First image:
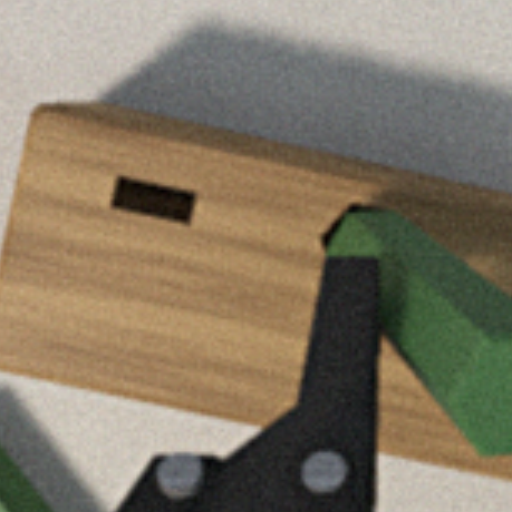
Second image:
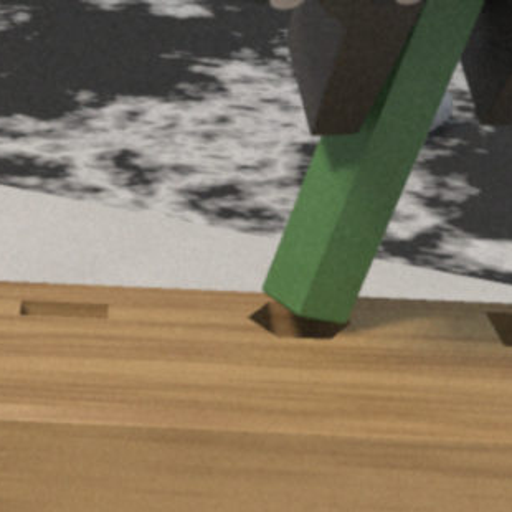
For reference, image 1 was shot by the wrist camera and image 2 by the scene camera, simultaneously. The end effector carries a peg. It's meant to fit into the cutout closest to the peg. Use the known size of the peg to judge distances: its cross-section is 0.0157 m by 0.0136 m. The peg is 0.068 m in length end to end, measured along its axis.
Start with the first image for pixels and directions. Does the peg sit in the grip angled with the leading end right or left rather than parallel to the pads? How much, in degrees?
15° left
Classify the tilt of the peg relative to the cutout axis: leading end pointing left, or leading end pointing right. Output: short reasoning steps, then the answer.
Leading end at [370, 251]
50 mm back along its center line: [466, 343]
If it were straight, that would be at [369, 310]
The difference has a component of 97.0 px right
At about 8.33 px/mm, that's 97.0 / 8.33 = 11.6 mm
Its rear end leans asin(11.6 / 50) = 13° that way, so its leading end points left
Answer: left
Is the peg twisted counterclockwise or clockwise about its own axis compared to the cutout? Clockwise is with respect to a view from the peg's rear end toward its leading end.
counterclockwise
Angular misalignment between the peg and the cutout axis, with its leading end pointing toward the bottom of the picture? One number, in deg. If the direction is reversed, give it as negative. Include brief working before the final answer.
Leading end at [370, 251]
50 mm back along its center line: [466, 343]
If it were straight, that would be at [369, 310]
The difference has a component of 36.3 px toward the bottom of the picture
At about 8.22 px/mm, that's 36.3 / 8.22 = 4.4 mm
Its rear end leans asin(4.4 / 50) = 5° that way, so its leading end points toward the top of the picture
Answer: -5
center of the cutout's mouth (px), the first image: [366, 247]
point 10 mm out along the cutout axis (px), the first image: [365, 256]
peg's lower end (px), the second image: [306, 300]
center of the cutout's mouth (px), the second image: [299, 319]
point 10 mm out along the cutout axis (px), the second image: [306, 259]
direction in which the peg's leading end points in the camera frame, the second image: [-0.27, 0.84, 0.48]
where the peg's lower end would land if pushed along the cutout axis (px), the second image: [304, 320]
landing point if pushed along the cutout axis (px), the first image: [370, 248]
